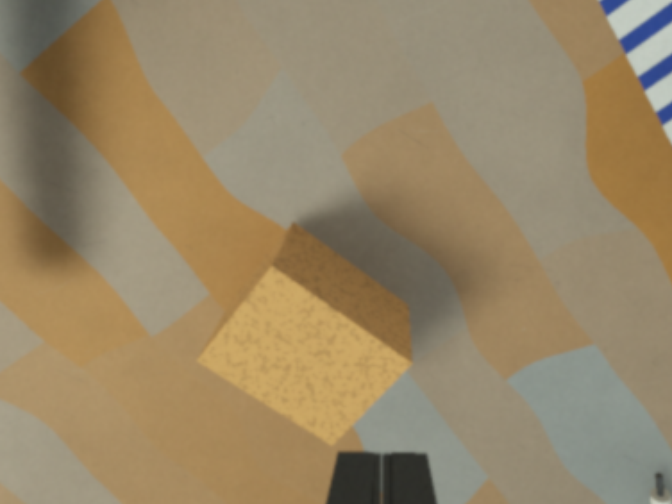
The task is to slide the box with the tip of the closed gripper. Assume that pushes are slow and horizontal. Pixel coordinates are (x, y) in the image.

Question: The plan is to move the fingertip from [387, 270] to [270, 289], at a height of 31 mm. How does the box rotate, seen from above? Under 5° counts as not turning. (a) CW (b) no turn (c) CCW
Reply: c
